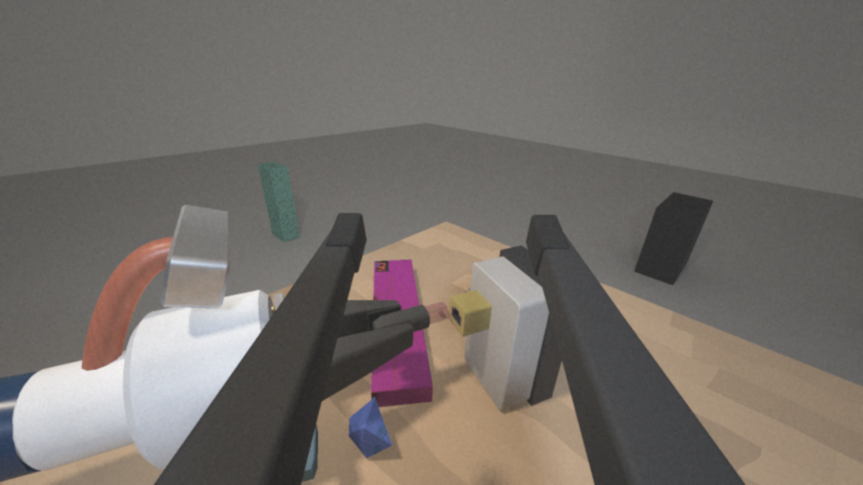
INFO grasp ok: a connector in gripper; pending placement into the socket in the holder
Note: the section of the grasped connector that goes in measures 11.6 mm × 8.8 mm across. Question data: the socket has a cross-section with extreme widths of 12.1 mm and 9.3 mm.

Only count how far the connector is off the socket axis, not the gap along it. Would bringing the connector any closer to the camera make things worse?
No
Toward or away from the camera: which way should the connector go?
Toward the camera
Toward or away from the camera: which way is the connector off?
Away from the camera
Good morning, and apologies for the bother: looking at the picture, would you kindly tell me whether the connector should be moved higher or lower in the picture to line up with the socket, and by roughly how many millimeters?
Lower, by 6.2 mm
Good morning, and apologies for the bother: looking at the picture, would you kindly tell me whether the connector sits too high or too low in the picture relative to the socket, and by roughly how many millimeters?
Too high, by 6.2 mm
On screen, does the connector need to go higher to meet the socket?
No
